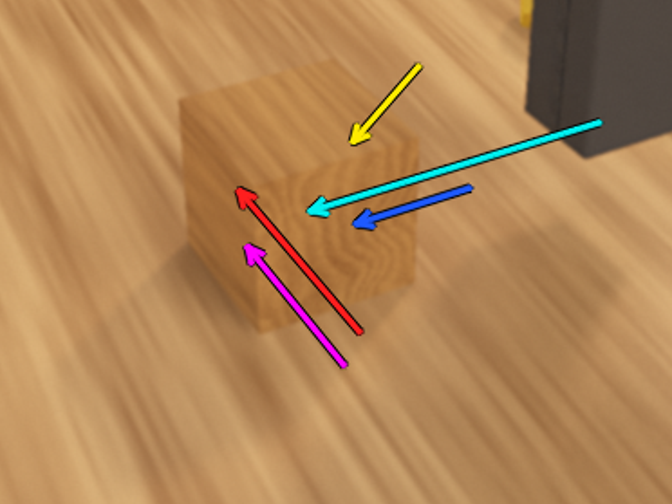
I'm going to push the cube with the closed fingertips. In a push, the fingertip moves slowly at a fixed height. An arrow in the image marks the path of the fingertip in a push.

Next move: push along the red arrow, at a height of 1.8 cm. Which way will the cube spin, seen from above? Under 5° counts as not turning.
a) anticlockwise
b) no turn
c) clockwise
c
